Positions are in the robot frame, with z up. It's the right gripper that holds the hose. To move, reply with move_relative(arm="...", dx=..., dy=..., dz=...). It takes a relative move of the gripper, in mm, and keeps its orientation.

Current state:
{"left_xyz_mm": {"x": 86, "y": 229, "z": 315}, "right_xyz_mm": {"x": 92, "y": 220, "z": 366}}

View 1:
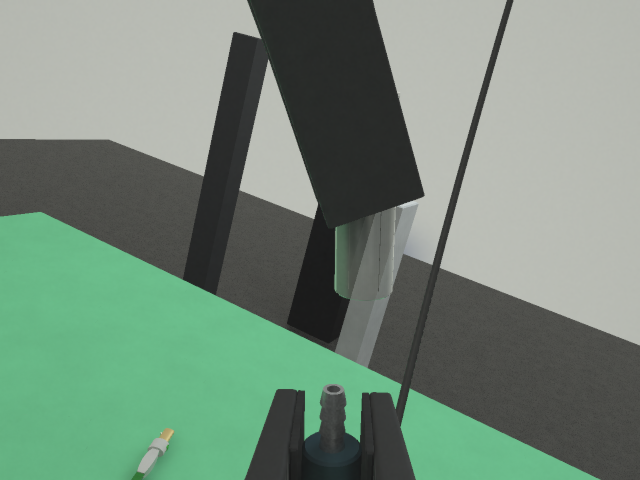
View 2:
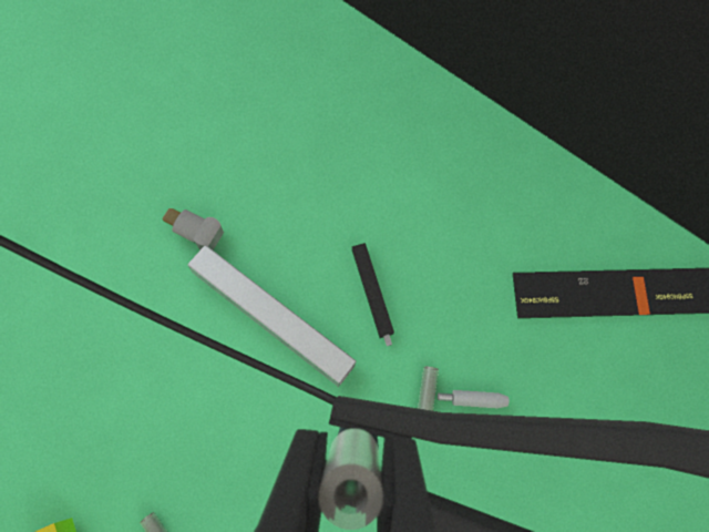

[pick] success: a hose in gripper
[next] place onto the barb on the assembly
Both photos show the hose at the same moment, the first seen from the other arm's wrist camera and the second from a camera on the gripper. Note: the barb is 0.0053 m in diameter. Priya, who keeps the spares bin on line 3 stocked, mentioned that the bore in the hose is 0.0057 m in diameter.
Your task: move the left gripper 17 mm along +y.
move_relative(arm="left", dx=0, dy=17, dz=0)
